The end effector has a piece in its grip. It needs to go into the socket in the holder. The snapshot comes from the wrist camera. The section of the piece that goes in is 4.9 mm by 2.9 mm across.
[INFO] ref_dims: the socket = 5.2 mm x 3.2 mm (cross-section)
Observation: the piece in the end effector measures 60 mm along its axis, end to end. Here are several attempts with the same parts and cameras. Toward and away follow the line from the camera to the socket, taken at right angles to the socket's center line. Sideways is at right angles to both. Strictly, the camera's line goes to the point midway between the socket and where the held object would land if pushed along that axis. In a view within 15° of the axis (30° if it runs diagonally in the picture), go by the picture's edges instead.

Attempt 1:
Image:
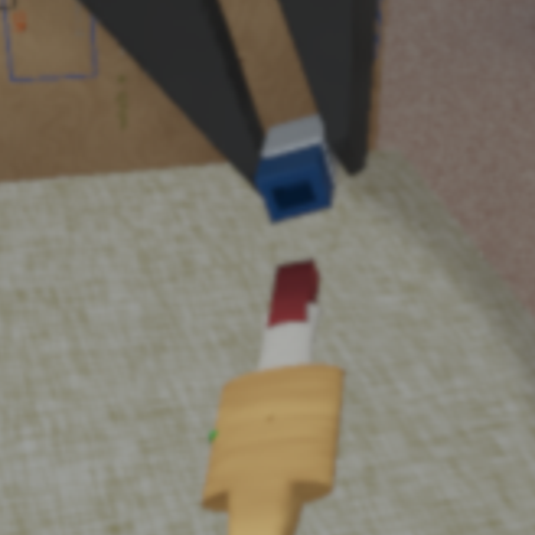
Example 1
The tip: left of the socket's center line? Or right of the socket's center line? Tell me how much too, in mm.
Right, 2.4 mm
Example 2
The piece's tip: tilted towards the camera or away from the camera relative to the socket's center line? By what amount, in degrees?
Towards, 18°
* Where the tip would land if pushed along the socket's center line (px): [305, 231]
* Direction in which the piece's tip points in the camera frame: [0.04, -0.74, 0.67]

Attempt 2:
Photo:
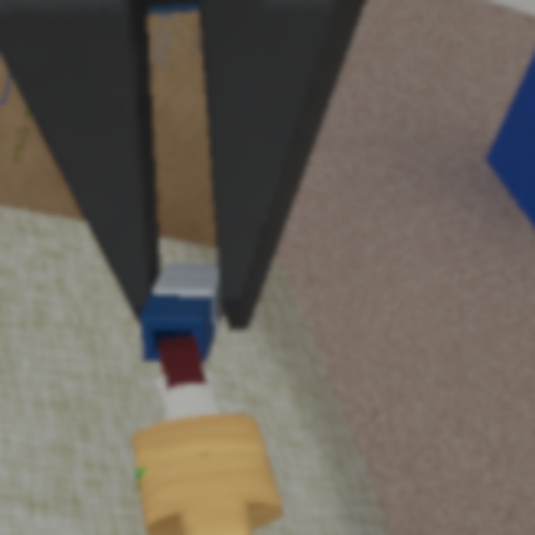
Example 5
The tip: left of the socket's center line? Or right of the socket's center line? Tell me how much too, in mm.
Right, 0.9 mm
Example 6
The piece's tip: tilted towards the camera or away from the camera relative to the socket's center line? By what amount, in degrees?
Towards, 3°
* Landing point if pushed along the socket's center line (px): [183, 334]
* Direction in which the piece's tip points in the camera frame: [-0.25, -0.56, 0.79]

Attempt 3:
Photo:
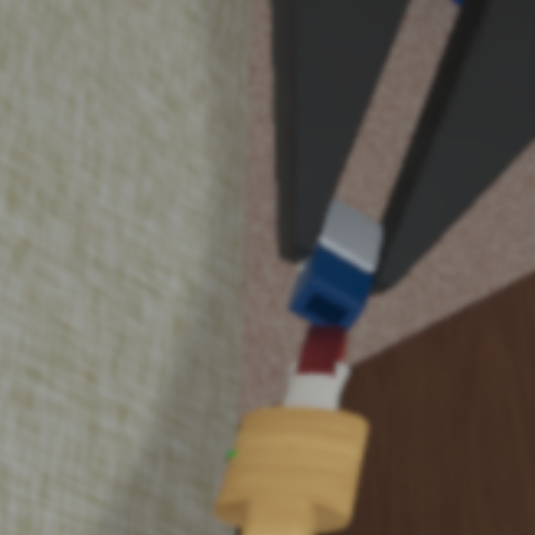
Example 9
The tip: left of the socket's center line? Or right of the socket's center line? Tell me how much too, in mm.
Right, 1.0 mm
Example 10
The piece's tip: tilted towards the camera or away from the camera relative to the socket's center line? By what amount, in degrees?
0°
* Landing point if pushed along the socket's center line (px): [332, 316]
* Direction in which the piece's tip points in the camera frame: [0.09, -0.59, 0.80]

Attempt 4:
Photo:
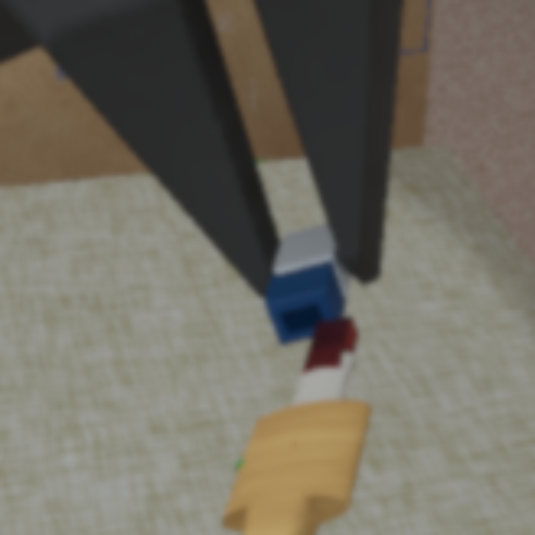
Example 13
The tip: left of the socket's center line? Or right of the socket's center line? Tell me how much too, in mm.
Right, 4.7 mm
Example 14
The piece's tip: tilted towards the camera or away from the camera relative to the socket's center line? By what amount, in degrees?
Towards, 7°
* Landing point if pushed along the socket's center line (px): [339, 321]
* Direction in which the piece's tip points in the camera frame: [0.11, -0.61, 0.78]
